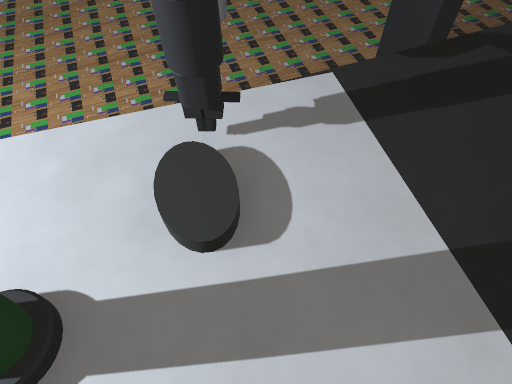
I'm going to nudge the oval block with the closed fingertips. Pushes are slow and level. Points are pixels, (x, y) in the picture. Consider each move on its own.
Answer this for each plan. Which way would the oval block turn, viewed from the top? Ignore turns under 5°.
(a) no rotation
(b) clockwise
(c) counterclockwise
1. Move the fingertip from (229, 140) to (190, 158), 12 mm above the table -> c
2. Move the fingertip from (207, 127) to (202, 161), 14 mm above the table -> a
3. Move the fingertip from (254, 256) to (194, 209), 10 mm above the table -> b
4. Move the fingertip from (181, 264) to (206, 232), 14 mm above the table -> c
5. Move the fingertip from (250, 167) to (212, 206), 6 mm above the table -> b
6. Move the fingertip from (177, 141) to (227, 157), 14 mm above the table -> b
